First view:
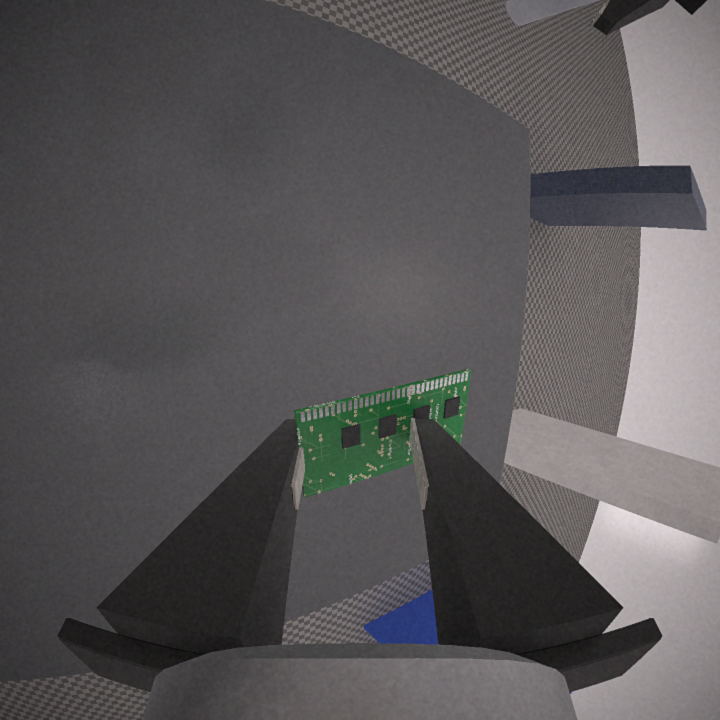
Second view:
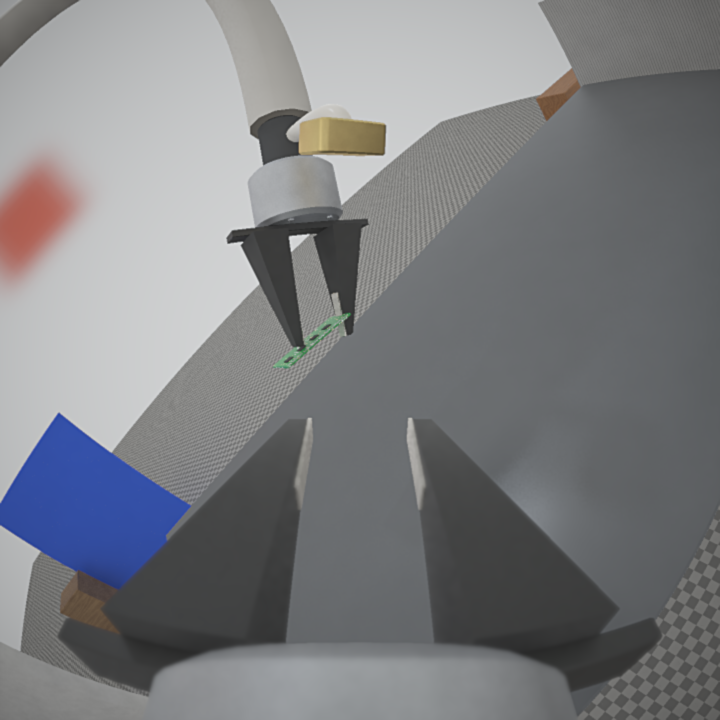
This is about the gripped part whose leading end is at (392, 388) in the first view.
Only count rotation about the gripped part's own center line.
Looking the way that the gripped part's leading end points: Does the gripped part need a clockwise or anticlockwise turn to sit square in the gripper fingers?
anticlockwise
